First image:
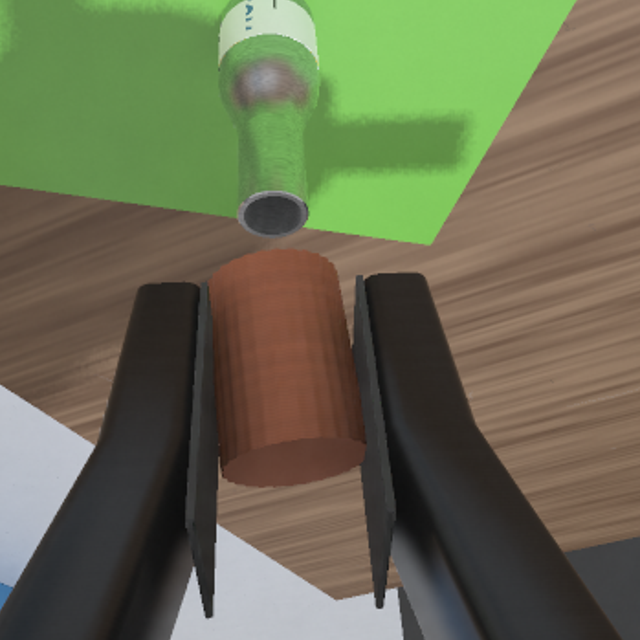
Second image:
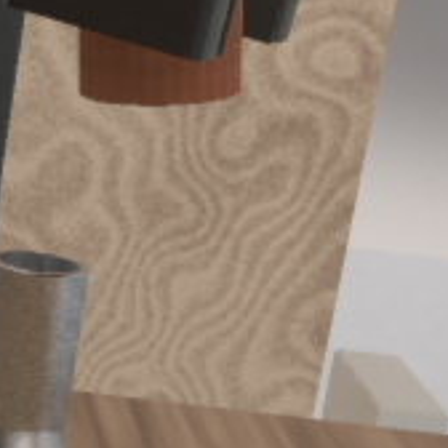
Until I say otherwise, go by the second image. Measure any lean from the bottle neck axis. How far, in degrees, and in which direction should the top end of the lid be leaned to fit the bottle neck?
9° to the right
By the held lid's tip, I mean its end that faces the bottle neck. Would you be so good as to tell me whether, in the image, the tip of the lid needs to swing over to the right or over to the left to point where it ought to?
It needs to swing 9° over to the left.
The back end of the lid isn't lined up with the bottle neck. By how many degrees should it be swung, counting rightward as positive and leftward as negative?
+9°
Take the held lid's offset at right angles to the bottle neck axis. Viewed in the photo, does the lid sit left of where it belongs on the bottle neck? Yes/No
No
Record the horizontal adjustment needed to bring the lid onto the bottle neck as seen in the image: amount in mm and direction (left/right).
10.6 mm left
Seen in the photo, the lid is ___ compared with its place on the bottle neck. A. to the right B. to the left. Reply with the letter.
A
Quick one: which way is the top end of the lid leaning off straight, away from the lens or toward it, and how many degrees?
Toward the lens, 2°
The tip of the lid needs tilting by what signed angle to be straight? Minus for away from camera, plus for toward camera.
+2°
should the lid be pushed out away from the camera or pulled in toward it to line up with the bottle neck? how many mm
pushed out away from the camera, 3.3 mm
